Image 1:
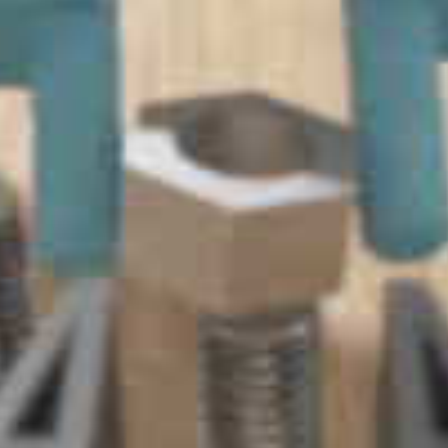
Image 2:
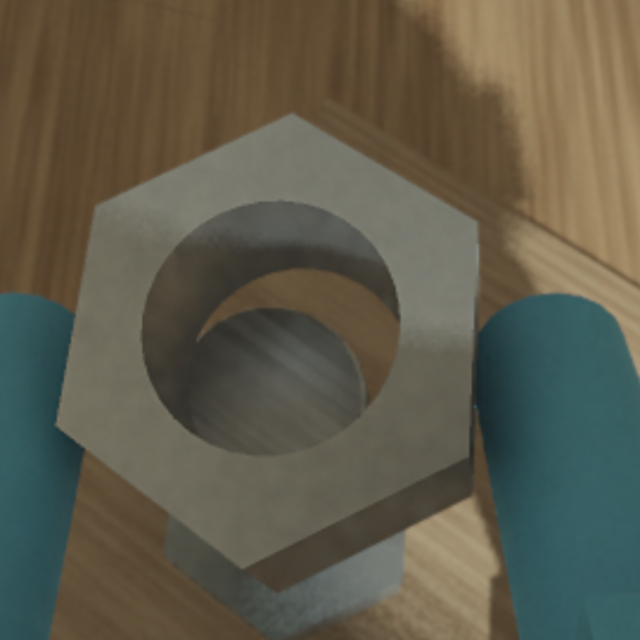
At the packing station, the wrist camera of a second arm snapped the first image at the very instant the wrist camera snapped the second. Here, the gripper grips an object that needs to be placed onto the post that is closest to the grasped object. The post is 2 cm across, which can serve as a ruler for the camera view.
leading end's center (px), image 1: (235, 250)
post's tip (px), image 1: (258, 301)
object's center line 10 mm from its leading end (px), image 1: (241, 189)
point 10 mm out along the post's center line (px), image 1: (257, 243)
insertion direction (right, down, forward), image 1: [0.01, 0.78, 0.62]
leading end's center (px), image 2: (298, 377)
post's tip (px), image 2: (268, 397)
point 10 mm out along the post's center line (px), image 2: (262, 370)
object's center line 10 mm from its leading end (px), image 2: (282, 347)
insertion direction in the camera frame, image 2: [0.04, 0.46, 0.89]
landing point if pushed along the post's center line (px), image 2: (301, 400)
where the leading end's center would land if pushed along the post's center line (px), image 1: (236, 300)
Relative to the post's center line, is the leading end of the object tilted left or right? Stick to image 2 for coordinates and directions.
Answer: right
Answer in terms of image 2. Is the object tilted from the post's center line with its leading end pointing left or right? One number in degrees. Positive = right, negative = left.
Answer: 6
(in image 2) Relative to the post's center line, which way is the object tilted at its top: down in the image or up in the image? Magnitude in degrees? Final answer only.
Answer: 0°
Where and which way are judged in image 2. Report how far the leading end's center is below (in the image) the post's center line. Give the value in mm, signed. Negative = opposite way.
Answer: 0
